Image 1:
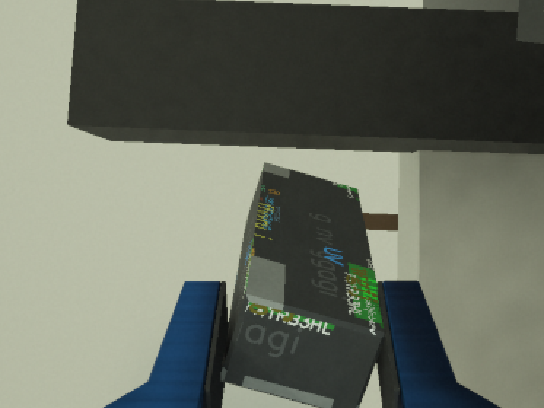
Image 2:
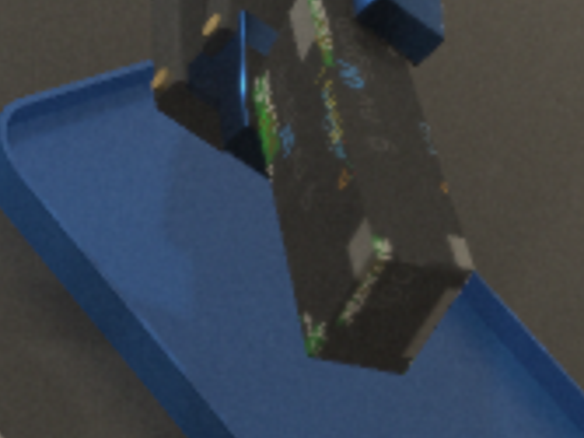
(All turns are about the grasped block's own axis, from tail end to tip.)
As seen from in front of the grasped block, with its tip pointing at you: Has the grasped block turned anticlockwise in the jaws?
Yes
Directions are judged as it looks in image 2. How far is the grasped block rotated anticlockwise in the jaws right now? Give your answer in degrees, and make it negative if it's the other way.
+17
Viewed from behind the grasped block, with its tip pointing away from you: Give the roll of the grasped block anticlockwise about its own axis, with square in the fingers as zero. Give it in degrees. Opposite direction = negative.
-17
